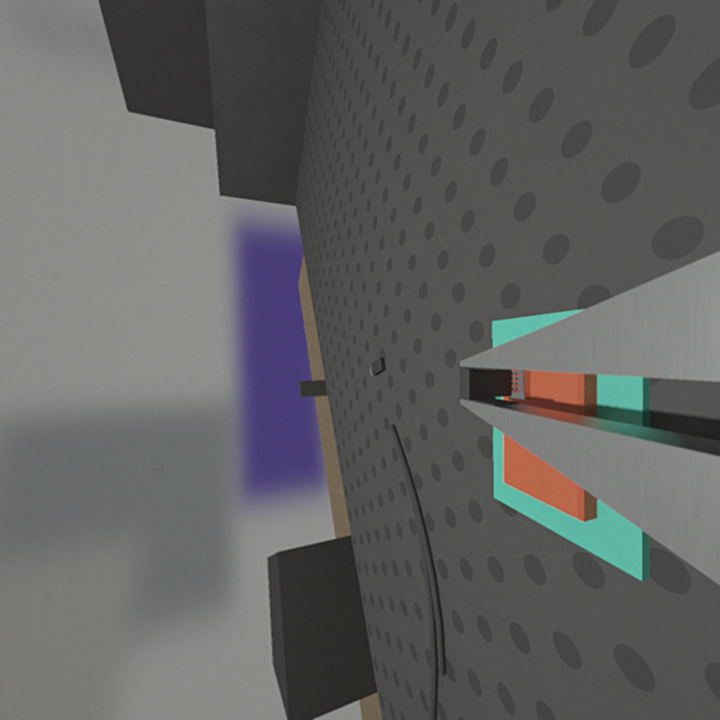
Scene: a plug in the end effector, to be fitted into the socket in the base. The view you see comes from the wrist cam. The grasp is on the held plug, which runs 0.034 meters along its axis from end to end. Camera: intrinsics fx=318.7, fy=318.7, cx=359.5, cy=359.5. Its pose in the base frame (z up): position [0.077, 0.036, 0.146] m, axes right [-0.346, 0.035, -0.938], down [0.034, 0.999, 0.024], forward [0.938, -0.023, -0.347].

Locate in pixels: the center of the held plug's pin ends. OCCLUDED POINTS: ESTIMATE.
(519, 380)
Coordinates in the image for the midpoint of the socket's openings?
(514, 378)
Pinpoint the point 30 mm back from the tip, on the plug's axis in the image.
(470, 383)
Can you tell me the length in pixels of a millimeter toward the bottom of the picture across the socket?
2.0
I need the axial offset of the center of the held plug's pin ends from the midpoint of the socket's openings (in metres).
0.0017 m
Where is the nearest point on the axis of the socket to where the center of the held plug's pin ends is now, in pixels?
(511, 378)
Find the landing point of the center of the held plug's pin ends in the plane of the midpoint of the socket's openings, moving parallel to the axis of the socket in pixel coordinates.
(521, 380)
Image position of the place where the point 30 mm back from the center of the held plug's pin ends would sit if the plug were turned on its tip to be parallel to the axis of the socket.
(468, 383)
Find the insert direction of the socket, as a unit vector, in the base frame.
[0.00, 0.00, -1.00]
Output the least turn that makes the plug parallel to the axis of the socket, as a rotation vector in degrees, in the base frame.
[0, 3, 0]
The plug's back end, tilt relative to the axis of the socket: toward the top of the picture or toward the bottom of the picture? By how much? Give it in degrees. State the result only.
0 deg
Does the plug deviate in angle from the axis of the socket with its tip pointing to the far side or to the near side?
far side
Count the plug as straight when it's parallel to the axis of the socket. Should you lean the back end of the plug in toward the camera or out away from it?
away
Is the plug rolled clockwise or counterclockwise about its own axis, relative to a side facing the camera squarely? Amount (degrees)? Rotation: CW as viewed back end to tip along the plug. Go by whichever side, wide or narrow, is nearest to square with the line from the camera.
clockwise, 8 deg
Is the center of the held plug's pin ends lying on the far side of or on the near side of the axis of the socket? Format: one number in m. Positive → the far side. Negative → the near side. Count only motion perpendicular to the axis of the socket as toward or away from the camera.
-0.0045
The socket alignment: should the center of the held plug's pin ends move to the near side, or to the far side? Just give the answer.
far side
